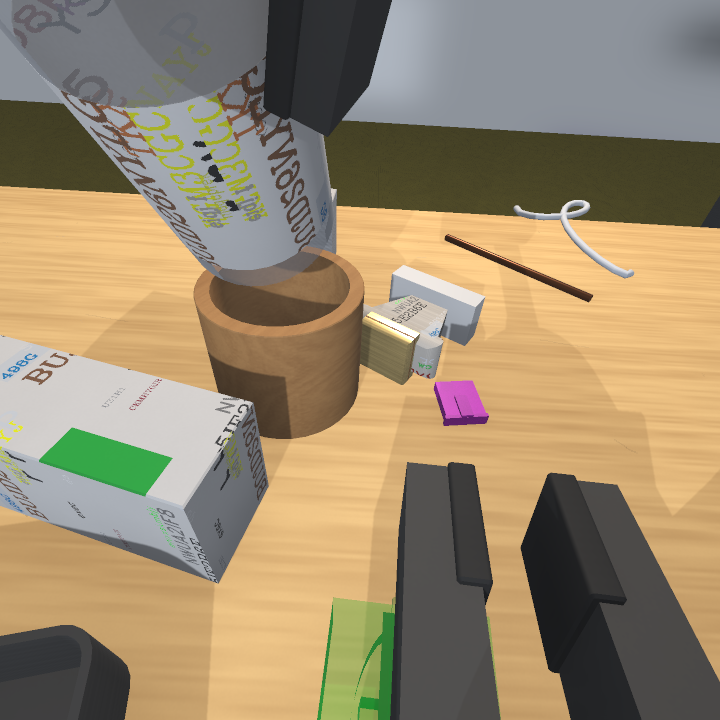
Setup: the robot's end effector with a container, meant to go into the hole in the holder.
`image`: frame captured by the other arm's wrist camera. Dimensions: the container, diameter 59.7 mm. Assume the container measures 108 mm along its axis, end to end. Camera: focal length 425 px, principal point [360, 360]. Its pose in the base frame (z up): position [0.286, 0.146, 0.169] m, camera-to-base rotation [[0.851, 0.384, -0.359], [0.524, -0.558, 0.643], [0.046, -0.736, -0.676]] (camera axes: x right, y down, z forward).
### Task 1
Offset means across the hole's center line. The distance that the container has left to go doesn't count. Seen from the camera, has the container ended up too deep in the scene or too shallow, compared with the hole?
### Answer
Too deep
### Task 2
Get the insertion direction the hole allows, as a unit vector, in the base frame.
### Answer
[0.00, 0.00, -1.00]
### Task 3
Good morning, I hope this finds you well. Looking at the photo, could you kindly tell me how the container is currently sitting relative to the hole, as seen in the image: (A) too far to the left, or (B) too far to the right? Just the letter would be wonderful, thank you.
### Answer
A
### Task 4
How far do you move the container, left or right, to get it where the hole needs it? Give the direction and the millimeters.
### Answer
5.7 mm right
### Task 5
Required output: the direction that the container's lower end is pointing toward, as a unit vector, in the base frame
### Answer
[-0.24, 0.51, -0.83]
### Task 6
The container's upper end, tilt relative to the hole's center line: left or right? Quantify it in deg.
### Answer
Left, 9.8°
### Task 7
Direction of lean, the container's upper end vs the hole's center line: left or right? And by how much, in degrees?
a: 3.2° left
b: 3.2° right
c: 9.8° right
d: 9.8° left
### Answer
d
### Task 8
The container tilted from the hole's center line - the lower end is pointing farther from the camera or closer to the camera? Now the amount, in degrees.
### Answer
Farther, 33.0°
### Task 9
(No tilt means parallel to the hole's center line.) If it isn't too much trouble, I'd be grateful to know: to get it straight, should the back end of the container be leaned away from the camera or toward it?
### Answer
Away
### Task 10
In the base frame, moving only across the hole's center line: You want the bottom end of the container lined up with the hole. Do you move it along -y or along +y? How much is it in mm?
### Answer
+y, 1.3 mm
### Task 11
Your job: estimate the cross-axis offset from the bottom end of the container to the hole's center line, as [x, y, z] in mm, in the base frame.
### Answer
[6.6, 1.3, 0.0]
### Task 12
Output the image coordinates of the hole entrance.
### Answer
[281, 283]
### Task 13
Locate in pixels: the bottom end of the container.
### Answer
[260, 219]
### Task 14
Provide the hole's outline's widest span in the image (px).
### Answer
141 px
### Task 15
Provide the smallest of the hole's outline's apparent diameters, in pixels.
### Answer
76 px
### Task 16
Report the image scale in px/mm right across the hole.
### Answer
2.3
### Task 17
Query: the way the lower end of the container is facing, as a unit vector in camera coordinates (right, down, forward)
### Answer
[0.02, 0.23, 0.97]
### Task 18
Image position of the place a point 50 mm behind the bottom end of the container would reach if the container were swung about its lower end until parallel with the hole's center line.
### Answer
[243, 72]
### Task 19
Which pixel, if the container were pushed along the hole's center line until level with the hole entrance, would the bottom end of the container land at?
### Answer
[267, 280]
